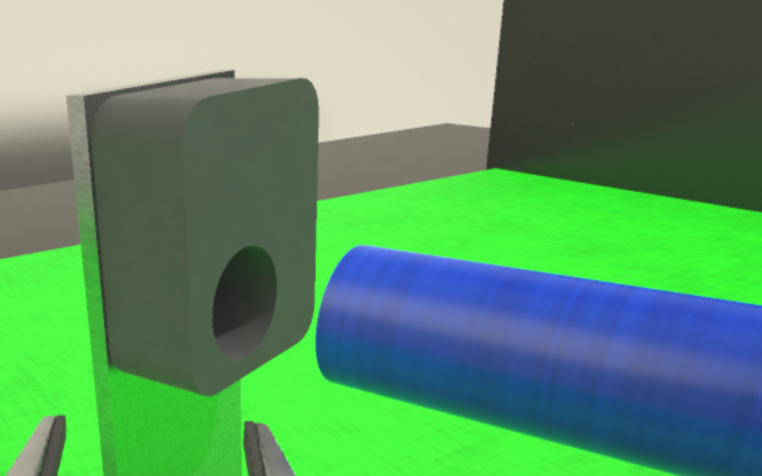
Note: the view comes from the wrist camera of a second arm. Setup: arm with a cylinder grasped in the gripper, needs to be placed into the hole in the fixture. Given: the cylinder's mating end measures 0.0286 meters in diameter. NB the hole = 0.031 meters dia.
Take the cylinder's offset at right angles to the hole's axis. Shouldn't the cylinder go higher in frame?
No

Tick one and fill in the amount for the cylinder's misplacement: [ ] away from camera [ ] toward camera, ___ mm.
Toward camera, 32 mm

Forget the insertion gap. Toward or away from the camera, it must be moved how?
Away from the camera

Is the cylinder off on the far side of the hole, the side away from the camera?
No
